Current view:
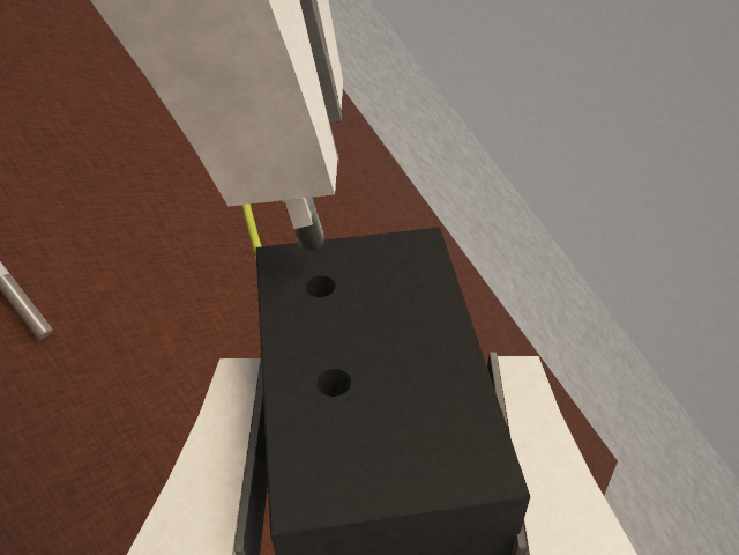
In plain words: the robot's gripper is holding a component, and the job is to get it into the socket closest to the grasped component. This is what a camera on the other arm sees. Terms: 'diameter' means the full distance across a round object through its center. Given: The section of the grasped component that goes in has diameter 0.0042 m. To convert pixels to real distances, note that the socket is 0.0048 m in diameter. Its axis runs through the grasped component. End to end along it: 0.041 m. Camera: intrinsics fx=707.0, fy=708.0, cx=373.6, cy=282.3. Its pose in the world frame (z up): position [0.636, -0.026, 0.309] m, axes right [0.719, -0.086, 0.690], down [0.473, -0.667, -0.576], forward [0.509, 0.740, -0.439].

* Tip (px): (311, 240)
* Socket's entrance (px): (320, 286)
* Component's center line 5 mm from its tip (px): (304, 218)
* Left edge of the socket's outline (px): (305, 287)
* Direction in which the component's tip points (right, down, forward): [0.16, 0.62, 0.76]
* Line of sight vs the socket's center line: 45.0°
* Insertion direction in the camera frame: [0.01, 0.71, 0.71]
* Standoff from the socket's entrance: 6.5 mm
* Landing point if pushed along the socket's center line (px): (314, 271)
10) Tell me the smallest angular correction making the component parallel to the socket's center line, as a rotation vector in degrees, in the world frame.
[-4, 9, -3]
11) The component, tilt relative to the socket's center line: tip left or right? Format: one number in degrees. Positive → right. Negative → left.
9.4
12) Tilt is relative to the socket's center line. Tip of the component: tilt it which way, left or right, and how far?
9.4° to the left
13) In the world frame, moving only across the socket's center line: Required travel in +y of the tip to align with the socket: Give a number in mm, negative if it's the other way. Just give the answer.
-3.6
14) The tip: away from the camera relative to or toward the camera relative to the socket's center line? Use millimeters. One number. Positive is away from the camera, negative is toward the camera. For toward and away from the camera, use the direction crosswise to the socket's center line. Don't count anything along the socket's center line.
3.6
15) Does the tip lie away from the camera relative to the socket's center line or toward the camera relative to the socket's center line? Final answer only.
Away
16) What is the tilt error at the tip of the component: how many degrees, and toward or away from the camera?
4.7° away from the camera
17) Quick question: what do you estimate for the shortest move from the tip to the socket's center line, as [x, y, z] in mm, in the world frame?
[0.7, -3.6, 0.5]
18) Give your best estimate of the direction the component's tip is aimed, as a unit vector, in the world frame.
[0.80, 0.14, -0.58]
